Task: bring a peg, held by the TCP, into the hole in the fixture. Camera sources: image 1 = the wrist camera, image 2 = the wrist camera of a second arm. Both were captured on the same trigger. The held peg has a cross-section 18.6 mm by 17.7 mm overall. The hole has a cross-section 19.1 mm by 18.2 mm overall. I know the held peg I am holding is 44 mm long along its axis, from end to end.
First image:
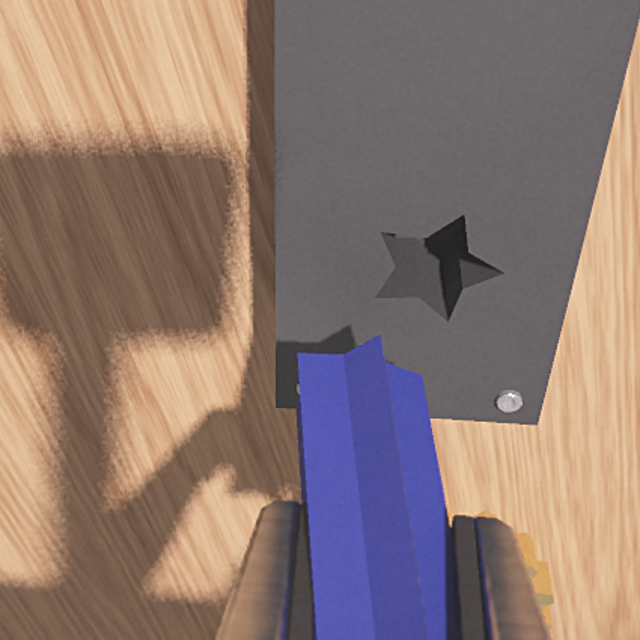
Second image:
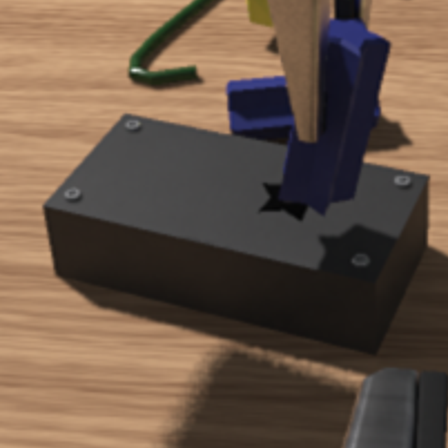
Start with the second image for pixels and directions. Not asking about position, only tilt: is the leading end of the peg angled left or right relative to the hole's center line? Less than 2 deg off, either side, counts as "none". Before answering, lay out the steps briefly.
Leading end at (312, 195)
30 mm back along its center line: (336, 86)
If it were straight, that would be at (308, 89)
The difference has a component of 28.6 px right
At about 4.46 px/mm, that's 28.6 / 4.46 = 6.4 mm
Its back end leans asin(6.4 / 30) = 12° that way, so its leading end points left
=> Left
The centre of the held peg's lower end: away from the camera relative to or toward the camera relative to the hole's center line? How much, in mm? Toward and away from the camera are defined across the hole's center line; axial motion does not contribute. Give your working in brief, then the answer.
The second image: leading end at (312, 195), hole at (291, 197)
The first image: leading end at (352, 371), hole at (434, 269)
Let g be the gap along the axis, d the offset away from the second image's camera, and s the offset to the right in the second image
s ≈ 5.1 mm
In the second image it looks 0.3 mm out along the axis: 0.78 g + 0.62 d - 0.01 s = 0.3
In the first image it looks -12.4 mm across the axis (right is positive): 0.97 d + 0.24 s = -12.4
Solving: g = 11.6 mm, d = -14.0 mm
=> 14.0 mm toward
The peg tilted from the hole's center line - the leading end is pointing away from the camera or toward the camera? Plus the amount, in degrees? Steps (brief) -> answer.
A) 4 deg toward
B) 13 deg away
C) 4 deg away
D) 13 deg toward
If it were straight, the peg would be seen about 52° from end-on
It's seen about 56° from end-on
Its back end leans 56 - 52 = 4° away from the camera, so its leading end points toward the camera
=> A
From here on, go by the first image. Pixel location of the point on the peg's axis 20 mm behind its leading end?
(367, 499)
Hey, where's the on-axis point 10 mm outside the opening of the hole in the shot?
(437, 313)
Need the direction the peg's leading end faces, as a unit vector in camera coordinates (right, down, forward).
[-0.05, -0.73, 0.68]
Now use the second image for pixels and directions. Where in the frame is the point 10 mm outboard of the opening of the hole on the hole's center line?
(290, 165)
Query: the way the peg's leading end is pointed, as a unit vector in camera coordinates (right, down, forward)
[-0.20, 0.87, 0.46]
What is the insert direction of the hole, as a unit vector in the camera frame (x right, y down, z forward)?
[0.01, 0.85, 0.52]
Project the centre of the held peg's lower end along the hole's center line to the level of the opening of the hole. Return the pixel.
(314, 232)
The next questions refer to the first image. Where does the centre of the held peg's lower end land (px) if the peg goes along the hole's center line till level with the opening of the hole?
(354, 319)
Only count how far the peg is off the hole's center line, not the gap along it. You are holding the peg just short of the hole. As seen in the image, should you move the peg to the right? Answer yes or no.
Yes
